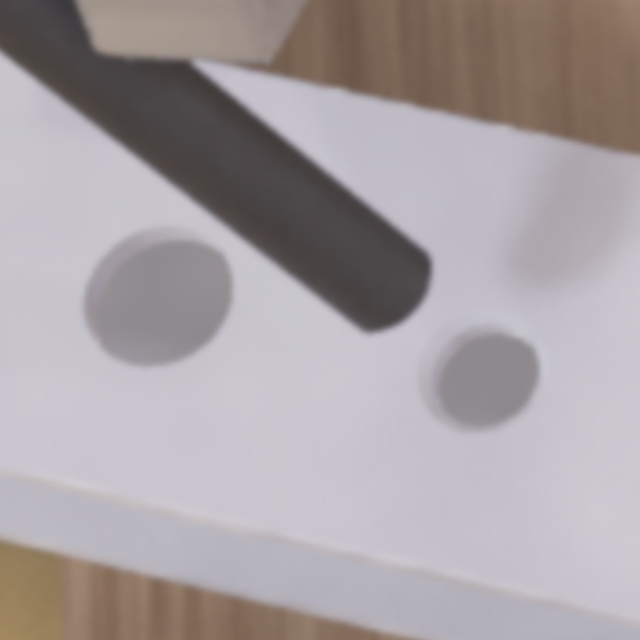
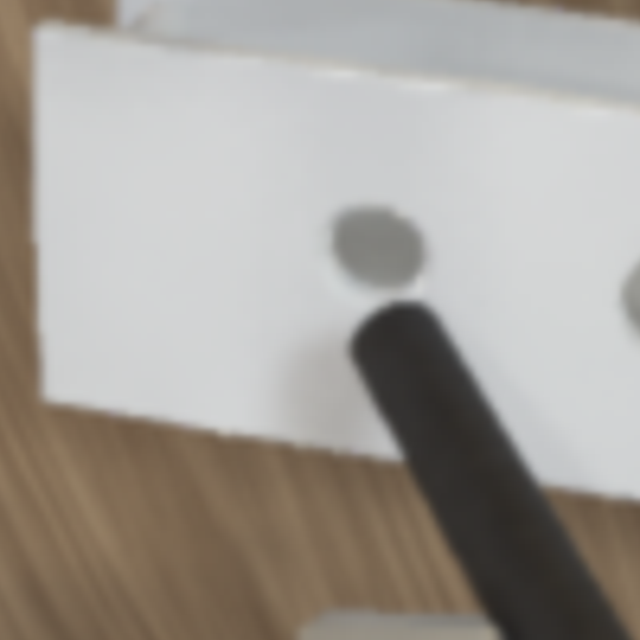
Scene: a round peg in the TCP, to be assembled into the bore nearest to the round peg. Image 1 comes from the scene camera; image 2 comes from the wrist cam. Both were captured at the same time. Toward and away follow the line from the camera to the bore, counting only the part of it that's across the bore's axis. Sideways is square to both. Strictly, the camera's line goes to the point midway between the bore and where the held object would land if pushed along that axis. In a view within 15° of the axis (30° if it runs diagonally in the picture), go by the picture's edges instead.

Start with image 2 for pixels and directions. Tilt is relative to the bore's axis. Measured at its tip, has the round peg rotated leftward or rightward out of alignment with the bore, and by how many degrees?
Leftward, 32.2°

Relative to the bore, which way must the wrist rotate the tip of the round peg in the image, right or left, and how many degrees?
Right, 32.2 degrees

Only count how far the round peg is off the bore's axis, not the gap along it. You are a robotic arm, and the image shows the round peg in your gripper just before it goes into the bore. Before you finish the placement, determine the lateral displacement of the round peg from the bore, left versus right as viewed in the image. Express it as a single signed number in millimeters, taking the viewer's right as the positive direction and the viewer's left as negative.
+4.1 mm

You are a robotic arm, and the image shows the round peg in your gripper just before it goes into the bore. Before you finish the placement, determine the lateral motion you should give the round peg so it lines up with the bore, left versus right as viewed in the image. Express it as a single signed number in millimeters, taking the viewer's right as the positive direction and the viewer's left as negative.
-4.1 mm

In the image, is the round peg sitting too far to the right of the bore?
Yes
